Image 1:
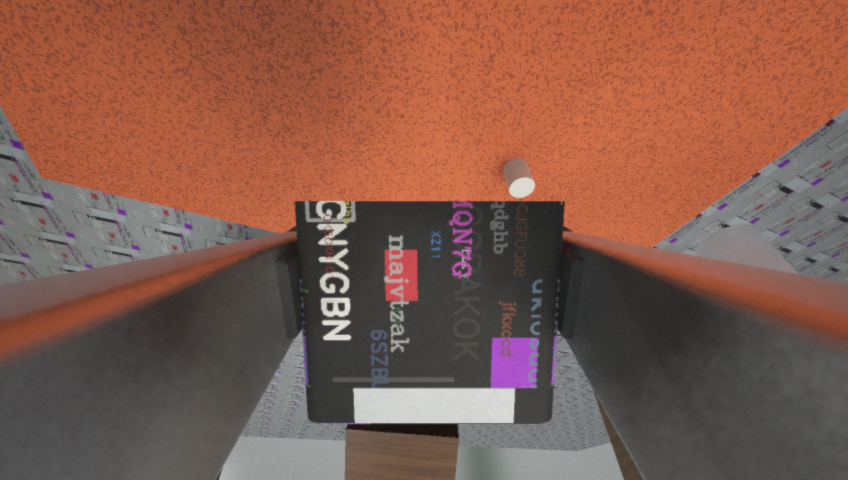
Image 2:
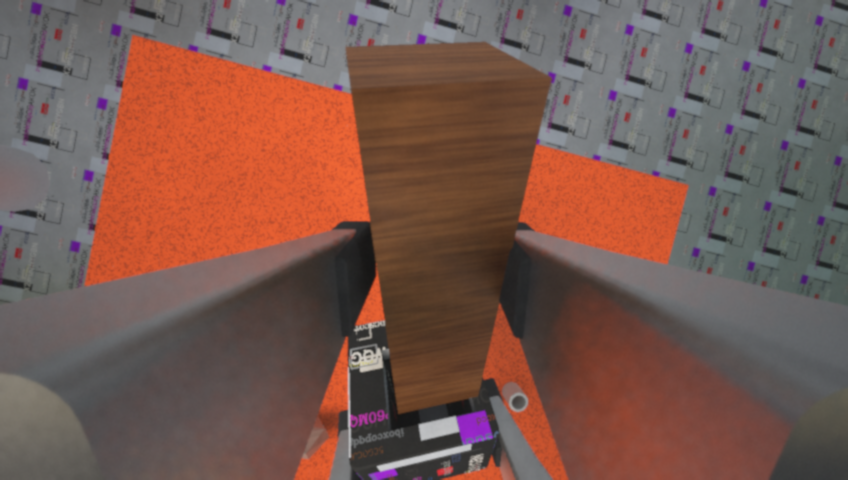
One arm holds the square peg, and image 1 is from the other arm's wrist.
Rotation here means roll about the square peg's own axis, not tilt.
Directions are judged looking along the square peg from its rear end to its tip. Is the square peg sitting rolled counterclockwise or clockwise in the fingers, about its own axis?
Counterclockwise
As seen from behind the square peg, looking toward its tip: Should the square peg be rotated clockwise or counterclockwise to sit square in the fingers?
Clockwise
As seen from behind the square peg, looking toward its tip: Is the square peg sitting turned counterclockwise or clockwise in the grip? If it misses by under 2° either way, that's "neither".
Counterclockwise
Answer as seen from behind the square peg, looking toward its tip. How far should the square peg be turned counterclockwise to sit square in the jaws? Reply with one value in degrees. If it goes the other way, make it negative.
-13.0
